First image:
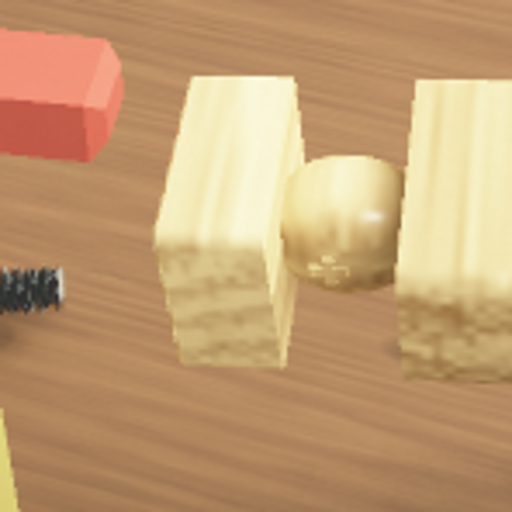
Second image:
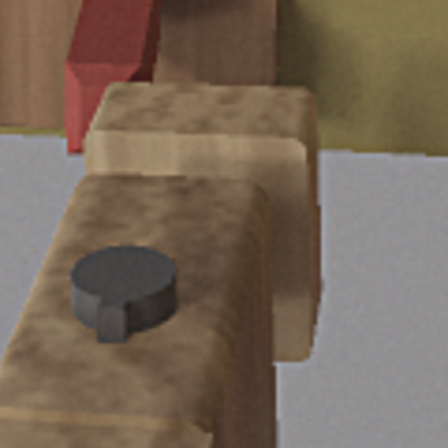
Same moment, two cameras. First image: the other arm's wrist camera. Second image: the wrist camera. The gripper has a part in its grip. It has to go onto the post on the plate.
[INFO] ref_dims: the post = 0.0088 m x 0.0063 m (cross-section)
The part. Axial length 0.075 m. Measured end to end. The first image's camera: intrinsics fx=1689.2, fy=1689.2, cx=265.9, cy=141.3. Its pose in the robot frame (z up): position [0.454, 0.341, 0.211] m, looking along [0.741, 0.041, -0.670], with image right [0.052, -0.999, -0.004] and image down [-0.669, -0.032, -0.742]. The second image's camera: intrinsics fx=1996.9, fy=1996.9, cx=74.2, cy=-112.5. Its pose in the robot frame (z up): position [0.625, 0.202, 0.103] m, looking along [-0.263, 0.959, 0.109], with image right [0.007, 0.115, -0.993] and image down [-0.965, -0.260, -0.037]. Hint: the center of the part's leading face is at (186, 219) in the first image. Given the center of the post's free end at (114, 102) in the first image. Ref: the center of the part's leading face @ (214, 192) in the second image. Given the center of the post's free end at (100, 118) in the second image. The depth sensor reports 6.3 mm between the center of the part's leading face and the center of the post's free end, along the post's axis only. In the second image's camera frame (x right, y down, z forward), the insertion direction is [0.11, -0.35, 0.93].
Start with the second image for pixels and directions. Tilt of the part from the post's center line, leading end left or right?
right
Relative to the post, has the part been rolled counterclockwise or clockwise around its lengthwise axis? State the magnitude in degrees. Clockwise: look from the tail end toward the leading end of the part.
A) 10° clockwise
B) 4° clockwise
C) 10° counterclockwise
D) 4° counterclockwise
D
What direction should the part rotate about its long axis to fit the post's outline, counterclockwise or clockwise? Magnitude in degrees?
clockwise, 4°
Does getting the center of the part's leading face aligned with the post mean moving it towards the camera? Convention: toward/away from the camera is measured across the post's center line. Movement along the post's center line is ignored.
yes
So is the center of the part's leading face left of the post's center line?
no
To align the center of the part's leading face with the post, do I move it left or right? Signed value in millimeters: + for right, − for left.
-10.3
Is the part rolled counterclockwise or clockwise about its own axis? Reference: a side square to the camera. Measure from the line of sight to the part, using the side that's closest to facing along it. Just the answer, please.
counterclockwise
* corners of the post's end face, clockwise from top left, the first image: (120, 64), (123, 95), (108, 140), (105, 109)
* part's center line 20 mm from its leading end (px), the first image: (416, 226)
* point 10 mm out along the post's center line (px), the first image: (231, 113)
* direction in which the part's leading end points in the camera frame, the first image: [-0.99, -0.02, 0.17]
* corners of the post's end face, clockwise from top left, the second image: (80, 85), (121, 87), (121, 150), (80, 147)
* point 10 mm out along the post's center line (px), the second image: (88, 175)
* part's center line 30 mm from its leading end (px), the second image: (152, 403)
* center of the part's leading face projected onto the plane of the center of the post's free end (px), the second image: (218, 155)
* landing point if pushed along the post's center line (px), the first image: (114, 211)
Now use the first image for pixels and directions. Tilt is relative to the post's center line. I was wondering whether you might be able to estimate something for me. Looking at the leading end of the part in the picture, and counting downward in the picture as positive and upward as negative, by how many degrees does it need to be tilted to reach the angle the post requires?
-4°
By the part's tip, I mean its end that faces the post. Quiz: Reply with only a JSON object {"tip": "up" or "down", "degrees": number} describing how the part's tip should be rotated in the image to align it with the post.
{"tip": "up", "degrees": 4}
